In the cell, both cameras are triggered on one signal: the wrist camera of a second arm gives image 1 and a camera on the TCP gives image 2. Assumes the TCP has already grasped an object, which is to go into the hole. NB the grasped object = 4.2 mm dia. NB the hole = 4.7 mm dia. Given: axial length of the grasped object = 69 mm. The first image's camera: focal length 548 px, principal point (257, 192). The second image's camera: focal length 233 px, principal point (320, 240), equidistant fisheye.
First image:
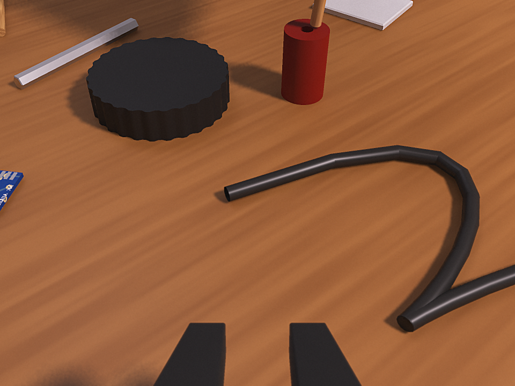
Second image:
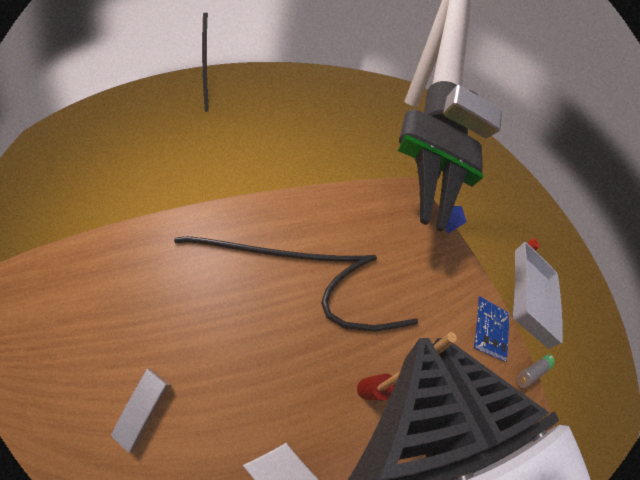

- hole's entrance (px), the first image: (306, 29)
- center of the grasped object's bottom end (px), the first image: (315, 23)
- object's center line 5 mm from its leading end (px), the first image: (317, 12)
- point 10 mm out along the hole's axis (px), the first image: (308, 2)
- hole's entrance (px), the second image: (384, 386)
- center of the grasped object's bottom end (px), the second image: (380, 387)
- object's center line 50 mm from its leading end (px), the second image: (425, 357)
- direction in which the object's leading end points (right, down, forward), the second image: [-0.17, 0.74, 0.65]
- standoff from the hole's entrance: 1.5 mm
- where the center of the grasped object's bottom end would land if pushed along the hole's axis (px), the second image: (379, 388)
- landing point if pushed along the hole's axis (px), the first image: (315, 27)

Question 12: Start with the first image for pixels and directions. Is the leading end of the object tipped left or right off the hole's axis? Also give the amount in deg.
left, 5°

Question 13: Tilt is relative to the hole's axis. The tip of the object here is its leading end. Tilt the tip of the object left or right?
Right

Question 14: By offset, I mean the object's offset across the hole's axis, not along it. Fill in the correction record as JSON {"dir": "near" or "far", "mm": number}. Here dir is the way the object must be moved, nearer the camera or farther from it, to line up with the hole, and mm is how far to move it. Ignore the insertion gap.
{"dir": "near", "mm": 1.8}

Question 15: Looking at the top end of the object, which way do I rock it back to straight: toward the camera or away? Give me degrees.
Away from the camera, 10°

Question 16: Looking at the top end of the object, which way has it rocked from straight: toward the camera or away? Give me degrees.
Toward the camera, 10°
